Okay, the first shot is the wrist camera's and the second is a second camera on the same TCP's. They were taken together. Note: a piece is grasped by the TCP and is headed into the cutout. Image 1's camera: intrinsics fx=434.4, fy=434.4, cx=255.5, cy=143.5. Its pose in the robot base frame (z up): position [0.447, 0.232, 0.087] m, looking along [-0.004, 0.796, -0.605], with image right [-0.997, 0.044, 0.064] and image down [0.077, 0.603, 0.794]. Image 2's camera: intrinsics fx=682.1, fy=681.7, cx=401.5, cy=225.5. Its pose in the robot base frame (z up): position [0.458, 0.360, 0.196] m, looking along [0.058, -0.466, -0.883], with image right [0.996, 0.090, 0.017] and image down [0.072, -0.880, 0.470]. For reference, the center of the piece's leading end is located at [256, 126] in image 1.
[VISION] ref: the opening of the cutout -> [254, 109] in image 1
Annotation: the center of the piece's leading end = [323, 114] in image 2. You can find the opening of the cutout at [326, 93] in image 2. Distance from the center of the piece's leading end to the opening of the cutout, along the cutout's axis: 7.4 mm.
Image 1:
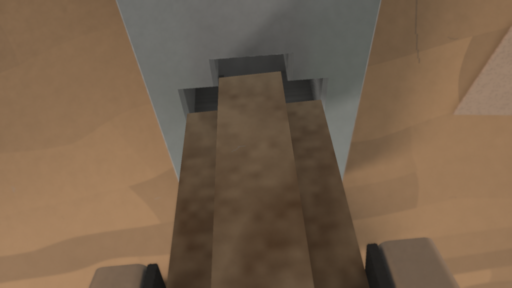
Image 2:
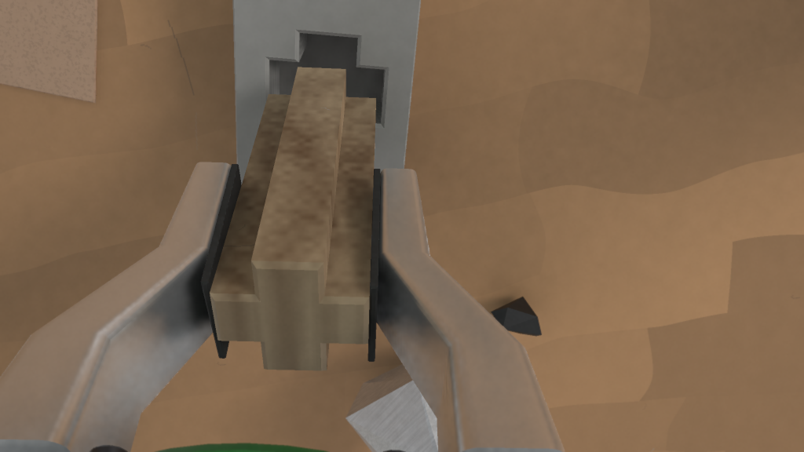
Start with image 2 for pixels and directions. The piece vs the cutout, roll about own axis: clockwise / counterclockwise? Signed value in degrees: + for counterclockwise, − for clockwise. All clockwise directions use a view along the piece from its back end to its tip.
+3
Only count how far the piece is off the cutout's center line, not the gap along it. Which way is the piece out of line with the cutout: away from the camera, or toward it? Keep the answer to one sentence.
It is out of line away from the camera.
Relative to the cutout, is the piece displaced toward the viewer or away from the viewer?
Away from the viewer
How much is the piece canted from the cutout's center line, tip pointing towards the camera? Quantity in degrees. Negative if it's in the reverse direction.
+10
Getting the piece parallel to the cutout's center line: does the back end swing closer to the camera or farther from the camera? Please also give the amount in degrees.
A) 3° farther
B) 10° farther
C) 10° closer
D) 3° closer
C
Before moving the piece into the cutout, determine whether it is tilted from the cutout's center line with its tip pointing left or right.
left
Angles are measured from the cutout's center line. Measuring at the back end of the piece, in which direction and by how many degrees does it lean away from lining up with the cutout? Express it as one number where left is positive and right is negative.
-3°
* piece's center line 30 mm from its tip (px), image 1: [264, 248]
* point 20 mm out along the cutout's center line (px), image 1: [261, 185]
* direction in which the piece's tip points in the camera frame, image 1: [-0.04, -0.67, 0.74]
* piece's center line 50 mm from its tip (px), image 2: [303, 240]
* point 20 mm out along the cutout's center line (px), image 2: [319, 118]
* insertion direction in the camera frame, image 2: [-0.02, -0.47, 0.88]
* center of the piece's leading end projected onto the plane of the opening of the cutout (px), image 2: [325, 105]
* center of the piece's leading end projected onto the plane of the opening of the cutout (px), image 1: [254, 99]
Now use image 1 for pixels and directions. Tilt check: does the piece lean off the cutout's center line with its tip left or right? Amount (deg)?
right, 1°
